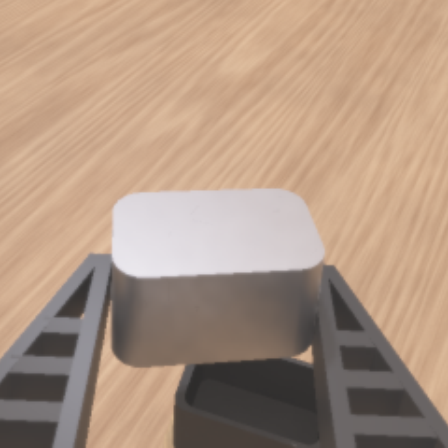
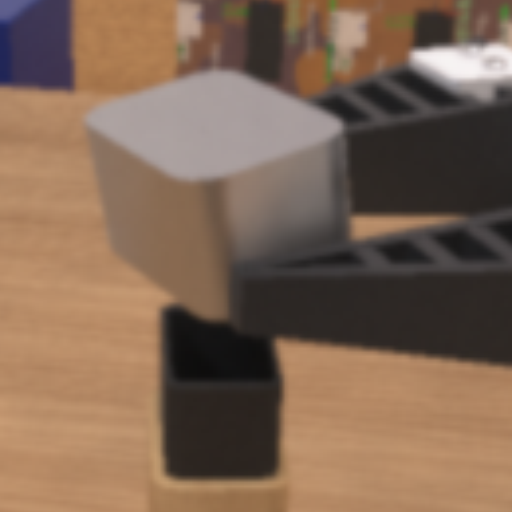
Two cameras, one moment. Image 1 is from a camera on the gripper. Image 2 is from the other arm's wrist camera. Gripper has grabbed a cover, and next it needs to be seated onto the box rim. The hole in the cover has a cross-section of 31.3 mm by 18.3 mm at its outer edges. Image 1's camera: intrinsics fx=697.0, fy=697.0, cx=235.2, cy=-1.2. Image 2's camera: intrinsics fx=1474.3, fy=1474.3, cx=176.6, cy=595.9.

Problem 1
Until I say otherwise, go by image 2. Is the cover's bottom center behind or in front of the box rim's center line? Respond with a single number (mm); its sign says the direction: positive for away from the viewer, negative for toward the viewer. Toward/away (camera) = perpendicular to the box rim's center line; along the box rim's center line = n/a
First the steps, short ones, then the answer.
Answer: Image 2: bottom at (228, 255), box rim at (218, 343)
Image 1: bottom at (209, 313), box rim at (258, 388)
Let g be the gap along the axis, d the offset away from image 2's camera, and s the offset to the right in image 2
s ≈ 0.9 mm
In image 2 it looks 11.8 mm out along the axis: 0.91 g + 0.41 d = 11.8
In image 1 it looks -10.8 mm across the axis (right is positive): 0.98 d - 0.19 s = -10.8
Solving: g = 17.9 mm, d = -10.8 mm
Answer: -10.8

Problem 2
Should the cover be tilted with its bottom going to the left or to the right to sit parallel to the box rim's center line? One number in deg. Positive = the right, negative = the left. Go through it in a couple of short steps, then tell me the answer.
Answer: Bottom at (228, 255)
10 mm back along its center line: (217, 185)
If it were straight, that would be at (230, 183)
The difference has a component of 13.2 px to the left
At about 7.6 px/mm, that's 13.2 / 7.6 = 1.7 mm
Its rear end leans asin(1.7 / 10) = 10° that way, so its bottom points to the right
Answer: -10

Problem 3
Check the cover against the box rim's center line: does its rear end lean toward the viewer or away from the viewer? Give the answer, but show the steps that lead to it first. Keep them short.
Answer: Bottom at (228, 255)
10 mm back along its center line: (217, 185)
If it were straight, that would be at (230, 183)
The difference has a component of 1.6 px toward the viewer
At about 2.5 px/mm, that's 1.6 / 2.5 = 0.6 mm
Its rear end leans asin(0.6 / 10) = 3° that way, so its bottom points away from the viewer
Answer: toward

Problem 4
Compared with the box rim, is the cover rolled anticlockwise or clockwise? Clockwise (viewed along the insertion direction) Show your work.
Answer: Across its bottom, its midline runs from (152, 284) to (301, 228)
Matched to the box rim, that would run from (143, 270) to (313, 241)
So it's rolled about 24° anticlockwise
Answer: anticlockwise

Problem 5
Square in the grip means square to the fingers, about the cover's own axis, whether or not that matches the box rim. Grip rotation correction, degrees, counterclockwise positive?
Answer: -8°

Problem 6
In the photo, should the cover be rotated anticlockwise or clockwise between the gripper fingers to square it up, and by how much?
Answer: It should be rotated 8° clockwise between the fingers.

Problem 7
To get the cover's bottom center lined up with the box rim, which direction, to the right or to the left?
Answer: left
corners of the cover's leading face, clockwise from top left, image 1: (111, 274), (290, 265), (320, 356), (110, 371)
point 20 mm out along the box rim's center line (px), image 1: (267, 321)
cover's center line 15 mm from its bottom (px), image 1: (214, 245)
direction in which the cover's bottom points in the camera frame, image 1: [-0.07, 0.95, 0.32]
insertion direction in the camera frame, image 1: [-0.07, 0.87, 0.49]
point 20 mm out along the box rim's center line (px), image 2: (223, 212)
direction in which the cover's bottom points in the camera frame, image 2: [0.16, 0.78, 0.60]
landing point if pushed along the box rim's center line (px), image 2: (223, 375)
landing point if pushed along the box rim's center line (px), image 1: (205, 371)

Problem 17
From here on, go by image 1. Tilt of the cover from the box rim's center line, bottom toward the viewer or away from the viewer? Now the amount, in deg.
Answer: toward, 11 degrees

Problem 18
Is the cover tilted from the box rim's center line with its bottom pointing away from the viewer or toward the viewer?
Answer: toward
